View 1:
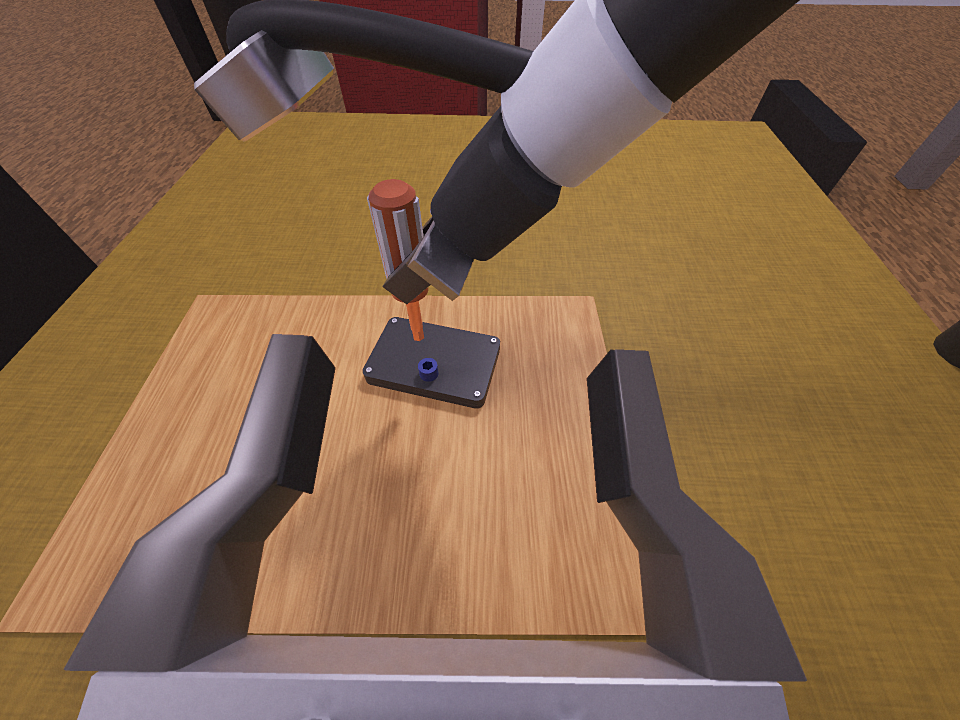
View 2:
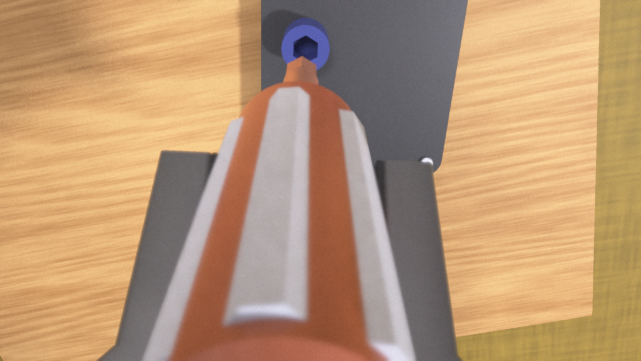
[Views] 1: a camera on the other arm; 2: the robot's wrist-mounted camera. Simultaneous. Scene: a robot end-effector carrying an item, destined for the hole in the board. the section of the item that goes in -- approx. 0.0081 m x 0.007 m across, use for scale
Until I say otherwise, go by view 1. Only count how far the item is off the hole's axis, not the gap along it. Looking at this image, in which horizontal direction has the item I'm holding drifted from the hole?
To the left.
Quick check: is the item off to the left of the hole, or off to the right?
It's off to the left.
